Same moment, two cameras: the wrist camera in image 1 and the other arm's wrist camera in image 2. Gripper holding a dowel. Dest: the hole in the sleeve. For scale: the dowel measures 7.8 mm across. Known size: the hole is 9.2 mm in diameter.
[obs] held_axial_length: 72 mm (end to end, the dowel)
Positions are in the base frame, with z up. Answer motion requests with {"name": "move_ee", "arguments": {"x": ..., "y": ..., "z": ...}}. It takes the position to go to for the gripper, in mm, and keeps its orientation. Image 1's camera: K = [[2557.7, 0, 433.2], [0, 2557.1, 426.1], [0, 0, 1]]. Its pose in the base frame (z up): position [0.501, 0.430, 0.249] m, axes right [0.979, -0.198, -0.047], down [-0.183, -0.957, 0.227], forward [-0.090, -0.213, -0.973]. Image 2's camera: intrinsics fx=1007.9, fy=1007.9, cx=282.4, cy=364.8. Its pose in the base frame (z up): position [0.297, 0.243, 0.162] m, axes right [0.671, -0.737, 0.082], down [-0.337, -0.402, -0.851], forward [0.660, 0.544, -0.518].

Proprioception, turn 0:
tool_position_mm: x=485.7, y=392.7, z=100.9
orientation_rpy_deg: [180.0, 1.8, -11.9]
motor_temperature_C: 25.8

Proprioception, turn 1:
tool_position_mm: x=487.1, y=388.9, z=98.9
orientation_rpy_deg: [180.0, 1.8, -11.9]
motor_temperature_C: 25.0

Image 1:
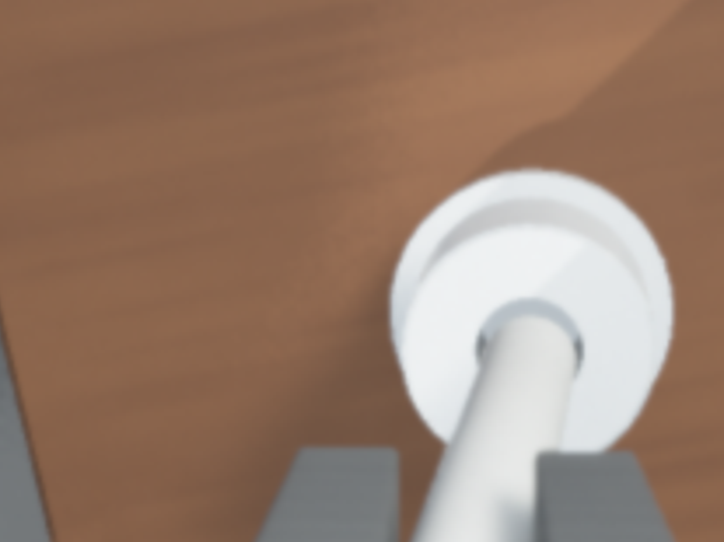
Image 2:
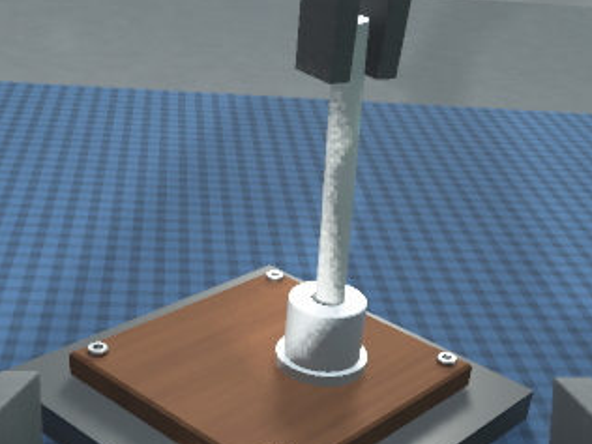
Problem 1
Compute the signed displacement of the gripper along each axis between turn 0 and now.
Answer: x=1.4, y=-3.8, z=-2.0
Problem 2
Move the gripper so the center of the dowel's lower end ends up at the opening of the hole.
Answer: {"name": "move_ee", "arguments": {"x": 487.2, "y": 389.6, "z": 97.7}}
